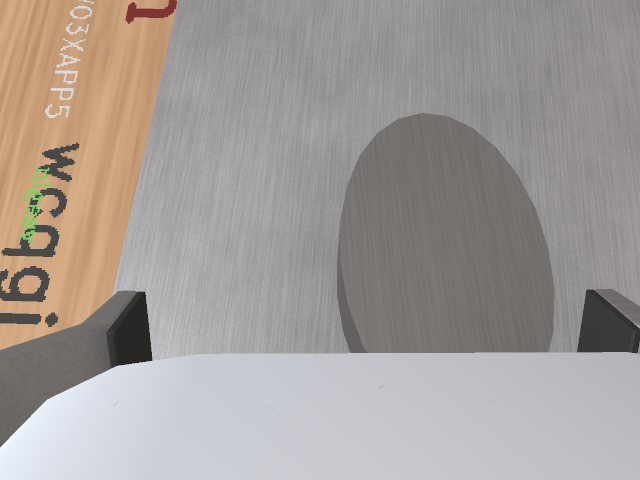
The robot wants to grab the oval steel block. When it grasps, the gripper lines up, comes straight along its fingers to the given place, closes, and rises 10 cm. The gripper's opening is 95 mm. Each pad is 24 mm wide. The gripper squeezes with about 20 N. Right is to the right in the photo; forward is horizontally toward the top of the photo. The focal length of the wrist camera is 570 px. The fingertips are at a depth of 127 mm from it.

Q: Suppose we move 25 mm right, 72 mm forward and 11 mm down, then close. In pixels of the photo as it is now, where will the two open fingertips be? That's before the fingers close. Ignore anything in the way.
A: [275, 99] and [606, 98]

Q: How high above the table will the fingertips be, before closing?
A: 31 mm

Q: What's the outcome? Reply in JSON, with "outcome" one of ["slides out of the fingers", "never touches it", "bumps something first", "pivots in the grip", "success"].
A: {"outcome": "slides out of the fingers"}
